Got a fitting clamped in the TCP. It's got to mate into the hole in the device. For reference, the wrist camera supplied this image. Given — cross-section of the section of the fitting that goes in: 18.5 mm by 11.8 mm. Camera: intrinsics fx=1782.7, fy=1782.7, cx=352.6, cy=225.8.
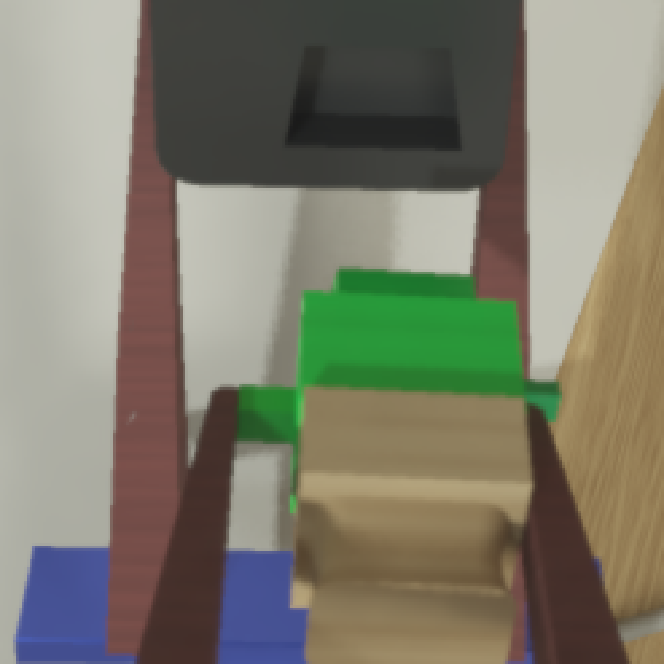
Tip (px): (400, 308)
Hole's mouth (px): (375, 98)
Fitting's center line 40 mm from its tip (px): (408, 604)
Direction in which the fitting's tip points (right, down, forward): [0.00, -0.65, 0.76]
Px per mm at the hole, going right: 8.6
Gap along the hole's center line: 25.4 mm
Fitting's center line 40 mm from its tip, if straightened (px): (410, 591)
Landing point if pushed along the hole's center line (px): (395, 172)
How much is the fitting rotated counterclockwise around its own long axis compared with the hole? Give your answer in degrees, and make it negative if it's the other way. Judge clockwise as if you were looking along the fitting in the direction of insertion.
-2
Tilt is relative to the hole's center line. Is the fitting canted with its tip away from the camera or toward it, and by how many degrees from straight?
Tip toward the camera, 3°
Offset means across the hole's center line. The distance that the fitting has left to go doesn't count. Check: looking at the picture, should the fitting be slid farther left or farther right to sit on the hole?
Farther left
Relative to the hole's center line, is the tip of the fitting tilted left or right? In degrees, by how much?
0 degrees
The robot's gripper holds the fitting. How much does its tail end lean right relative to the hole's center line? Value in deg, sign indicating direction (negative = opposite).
0
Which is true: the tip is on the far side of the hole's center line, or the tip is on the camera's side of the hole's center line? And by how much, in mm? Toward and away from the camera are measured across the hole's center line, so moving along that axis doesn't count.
Far side, 10.7 mm
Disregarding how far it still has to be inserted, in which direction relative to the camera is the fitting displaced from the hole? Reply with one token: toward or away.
away
